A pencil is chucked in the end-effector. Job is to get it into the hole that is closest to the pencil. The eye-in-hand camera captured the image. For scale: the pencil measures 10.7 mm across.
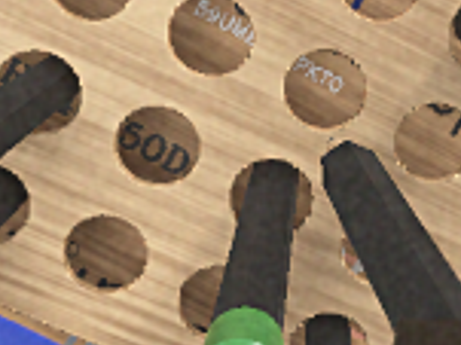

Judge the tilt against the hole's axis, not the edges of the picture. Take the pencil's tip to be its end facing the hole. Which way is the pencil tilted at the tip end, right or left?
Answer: Left
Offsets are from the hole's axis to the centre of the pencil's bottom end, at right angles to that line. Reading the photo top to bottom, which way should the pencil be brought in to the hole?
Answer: Toward the top
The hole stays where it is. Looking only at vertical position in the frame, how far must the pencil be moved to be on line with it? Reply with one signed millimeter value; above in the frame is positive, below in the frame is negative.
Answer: +7.0 mm
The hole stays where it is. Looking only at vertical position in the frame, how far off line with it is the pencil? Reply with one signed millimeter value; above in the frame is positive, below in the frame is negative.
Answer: -7.0 mm
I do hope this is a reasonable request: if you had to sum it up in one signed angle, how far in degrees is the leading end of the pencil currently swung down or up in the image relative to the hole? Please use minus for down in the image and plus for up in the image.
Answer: +4°
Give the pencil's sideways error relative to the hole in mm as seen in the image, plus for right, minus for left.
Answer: +1.2 mm
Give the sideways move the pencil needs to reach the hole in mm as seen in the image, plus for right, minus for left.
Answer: -1.2 mm
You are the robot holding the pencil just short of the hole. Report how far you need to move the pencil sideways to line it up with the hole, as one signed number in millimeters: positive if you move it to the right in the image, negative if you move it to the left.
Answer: -1.2 mm
